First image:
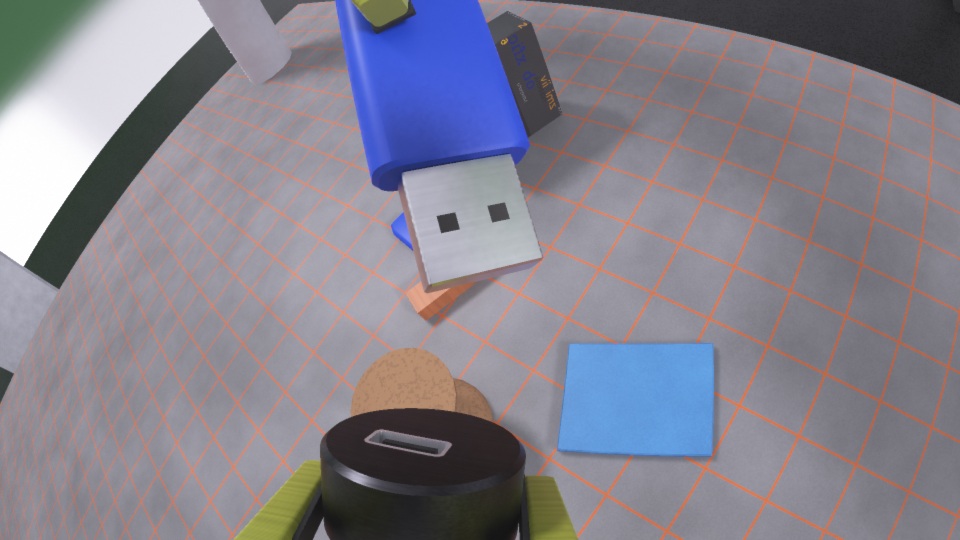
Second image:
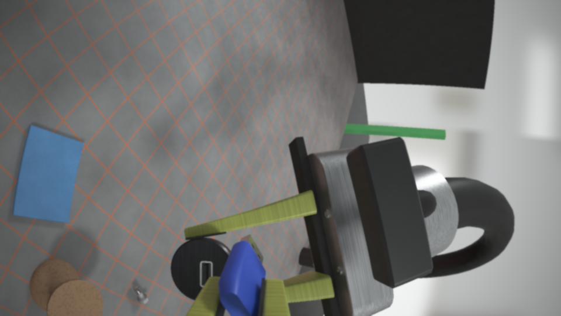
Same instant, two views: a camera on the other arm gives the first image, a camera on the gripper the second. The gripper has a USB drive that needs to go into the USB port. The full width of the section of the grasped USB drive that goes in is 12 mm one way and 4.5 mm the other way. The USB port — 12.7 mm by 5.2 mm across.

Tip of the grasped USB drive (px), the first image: (484, 277)
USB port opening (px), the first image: (408, 442)
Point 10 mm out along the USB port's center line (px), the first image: (409, 386)
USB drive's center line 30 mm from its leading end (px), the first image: (416, 37)
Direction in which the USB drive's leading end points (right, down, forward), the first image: [0.27, 0.95, -0.15]
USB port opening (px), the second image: (206, 274)
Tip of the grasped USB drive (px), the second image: (252, 247)
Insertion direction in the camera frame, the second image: [-0.12, 0.27, 0.96]
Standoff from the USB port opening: 30.2 mm
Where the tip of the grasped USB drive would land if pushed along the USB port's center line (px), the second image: (251, 245)
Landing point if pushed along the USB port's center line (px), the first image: (466, 536)
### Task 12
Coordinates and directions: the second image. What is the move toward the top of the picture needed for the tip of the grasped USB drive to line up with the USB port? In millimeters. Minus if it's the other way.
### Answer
-16.3
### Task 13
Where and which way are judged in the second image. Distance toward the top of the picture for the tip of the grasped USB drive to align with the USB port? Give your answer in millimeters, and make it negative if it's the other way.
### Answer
-16.3
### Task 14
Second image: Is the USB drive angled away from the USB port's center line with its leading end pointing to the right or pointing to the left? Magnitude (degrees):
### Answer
Right, 6°
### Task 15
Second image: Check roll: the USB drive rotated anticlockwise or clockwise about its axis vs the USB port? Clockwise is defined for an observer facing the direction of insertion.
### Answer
Anticlockwise
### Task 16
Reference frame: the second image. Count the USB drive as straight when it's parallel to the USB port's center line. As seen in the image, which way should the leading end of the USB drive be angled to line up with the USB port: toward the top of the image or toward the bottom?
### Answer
bottom
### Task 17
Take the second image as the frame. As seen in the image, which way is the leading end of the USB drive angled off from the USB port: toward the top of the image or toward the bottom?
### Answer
top
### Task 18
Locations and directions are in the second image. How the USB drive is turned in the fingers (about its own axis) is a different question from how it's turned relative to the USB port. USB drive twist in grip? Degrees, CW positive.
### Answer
-27°
